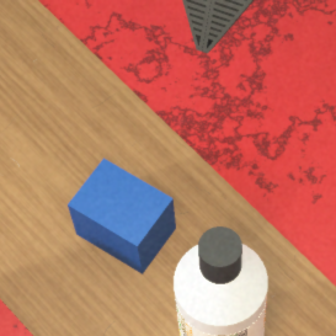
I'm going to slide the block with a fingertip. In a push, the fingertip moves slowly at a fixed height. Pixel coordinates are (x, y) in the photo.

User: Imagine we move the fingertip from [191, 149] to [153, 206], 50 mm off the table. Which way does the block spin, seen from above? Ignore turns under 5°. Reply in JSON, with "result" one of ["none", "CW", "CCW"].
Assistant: {"result": "CW"}
